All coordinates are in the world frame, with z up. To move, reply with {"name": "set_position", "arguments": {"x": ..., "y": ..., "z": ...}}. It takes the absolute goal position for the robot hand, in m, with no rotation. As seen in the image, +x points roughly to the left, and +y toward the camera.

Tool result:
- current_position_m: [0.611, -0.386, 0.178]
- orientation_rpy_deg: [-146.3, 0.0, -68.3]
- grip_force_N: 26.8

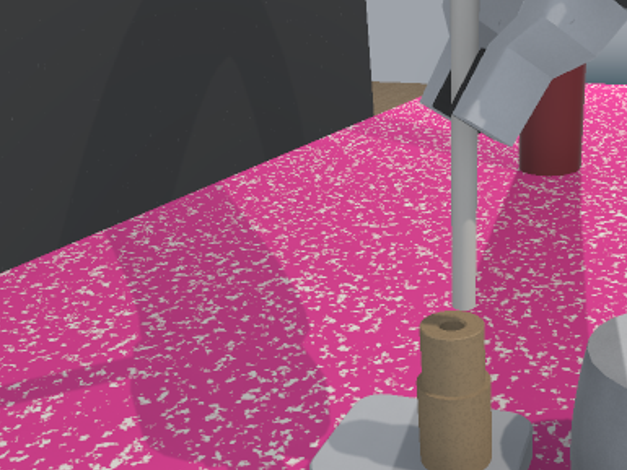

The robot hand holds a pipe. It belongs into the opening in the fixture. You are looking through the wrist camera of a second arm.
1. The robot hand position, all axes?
[0.611, -0.386, 0.178]

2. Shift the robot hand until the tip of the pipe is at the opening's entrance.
{"name": "set_position", "arguments": {"x": 0.615, "y": -0.386, "z": 0.171}}
